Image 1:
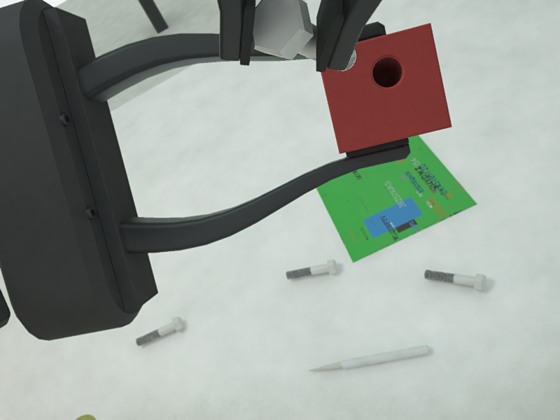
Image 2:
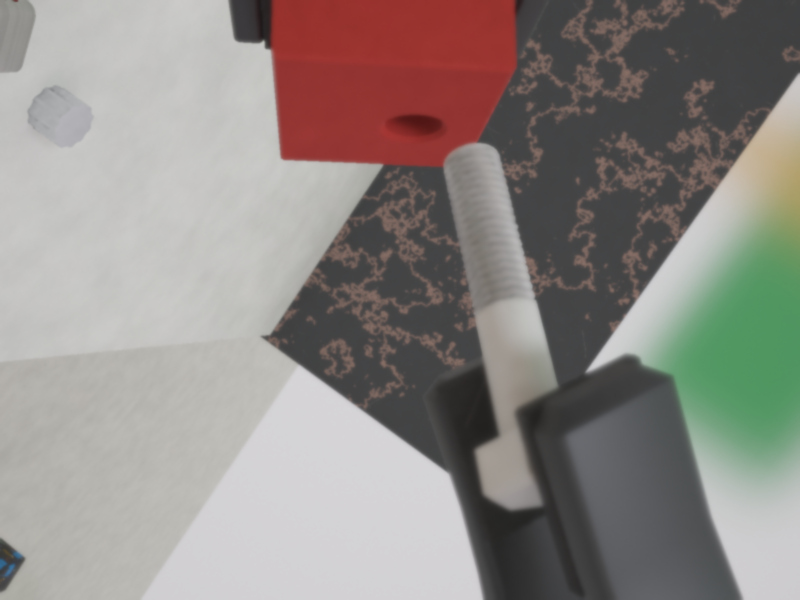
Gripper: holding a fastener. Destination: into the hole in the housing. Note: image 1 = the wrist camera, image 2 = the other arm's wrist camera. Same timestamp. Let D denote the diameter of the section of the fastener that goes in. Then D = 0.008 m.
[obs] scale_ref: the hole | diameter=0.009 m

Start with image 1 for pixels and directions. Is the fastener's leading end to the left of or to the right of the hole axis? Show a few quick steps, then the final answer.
Tip at (343, 57), hole at (387, 72)
Gap along the axis ≈ 9.8 mm
Pushed straight in, it lands at (344, 62)
Its miss has a component of 43.8 px to the left
Scale that way ≈ 3.27 px/mm
Offset = 43.8 / 3.27 = 13.4 mm
So: Left

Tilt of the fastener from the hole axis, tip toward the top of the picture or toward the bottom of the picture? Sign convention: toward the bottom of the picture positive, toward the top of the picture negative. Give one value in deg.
2

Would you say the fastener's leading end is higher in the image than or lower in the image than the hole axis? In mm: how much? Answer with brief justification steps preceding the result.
Tip at (343, 57), hole at (387, 72)
Gap along the axis ≈ 9.8 mm
Pushed straight in, it lands at (344, 62)
Its miss has a component of 10.7 px toward the top of the picture
Scale that way ≈ 3.33 px/mm
Offset = 10.7 / 3.33 = 3.2 mm
So: Higher, 3.2 mm

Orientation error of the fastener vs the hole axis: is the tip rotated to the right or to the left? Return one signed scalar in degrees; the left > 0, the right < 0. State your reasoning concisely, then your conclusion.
Tip at (343, 57)
30 mm back along its center line: (304, 38)
If it were straight, that would be at (343, 39)
The difference has a component of 39.3 px to the left
At about 4.17 px/mm, that's 39.3 / 4.17 = 9.4 mm
Its tail end leans asin(9.4 / 30) = 18° that way, so its tip points to the right
So: -18

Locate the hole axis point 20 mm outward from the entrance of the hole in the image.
(393, 63)

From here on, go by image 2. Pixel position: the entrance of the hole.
(413, 129)

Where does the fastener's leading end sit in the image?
(470, 160)

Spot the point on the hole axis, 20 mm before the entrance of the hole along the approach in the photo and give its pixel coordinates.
(414, 253)

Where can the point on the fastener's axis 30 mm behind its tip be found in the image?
(516, 355)

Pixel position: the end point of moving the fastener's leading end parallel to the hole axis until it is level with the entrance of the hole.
(469, 95)

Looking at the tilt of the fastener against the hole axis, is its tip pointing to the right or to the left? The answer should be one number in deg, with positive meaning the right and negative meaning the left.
-9

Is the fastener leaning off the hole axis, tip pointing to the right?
No
